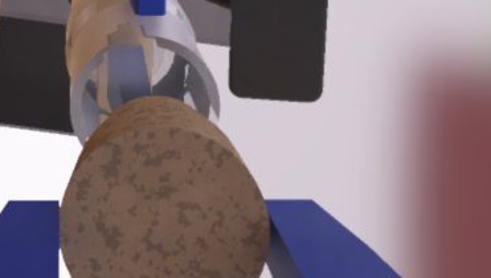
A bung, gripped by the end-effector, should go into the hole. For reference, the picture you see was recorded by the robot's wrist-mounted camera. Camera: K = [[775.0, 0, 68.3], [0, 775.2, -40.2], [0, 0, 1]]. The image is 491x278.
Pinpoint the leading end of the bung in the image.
(156, 156)
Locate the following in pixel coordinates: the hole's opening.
(145, 108)
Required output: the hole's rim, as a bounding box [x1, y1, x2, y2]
[81, 46, 209, 169]
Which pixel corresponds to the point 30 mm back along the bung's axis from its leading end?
(161, 220)
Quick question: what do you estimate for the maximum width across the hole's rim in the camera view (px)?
129 px
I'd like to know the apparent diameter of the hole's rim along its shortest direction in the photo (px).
123 px
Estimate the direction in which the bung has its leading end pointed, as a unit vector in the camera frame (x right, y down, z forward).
[0.08, -0.07, 0.99]
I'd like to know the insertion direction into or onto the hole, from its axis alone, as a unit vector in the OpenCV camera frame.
[0.01, -0.16, 0.99]
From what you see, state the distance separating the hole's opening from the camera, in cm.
18.1 cm
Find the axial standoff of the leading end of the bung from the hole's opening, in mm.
31 mm
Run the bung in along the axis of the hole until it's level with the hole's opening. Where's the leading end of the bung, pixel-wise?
(142, 100)
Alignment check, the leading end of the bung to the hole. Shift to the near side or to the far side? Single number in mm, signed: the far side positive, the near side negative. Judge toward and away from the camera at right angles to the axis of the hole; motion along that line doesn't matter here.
2
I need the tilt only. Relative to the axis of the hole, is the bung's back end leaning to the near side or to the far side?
Near side
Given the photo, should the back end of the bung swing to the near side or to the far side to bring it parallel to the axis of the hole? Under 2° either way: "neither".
Far side
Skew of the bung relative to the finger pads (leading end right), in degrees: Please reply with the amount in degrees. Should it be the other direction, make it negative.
5
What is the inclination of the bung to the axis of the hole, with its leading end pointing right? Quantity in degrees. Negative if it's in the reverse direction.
3
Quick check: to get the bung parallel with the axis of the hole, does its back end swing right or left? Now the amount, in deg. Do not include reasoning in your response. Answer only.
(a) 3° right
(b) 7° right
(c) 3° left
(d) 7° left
a
